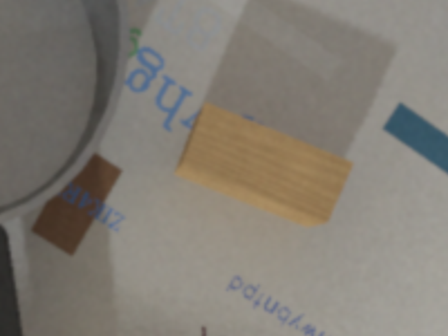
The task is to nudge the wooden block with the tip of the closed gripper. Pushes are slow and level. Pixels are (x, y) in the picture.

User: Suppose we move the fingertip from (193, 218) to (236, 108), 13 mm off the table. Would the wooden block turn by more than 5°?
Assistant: Yes
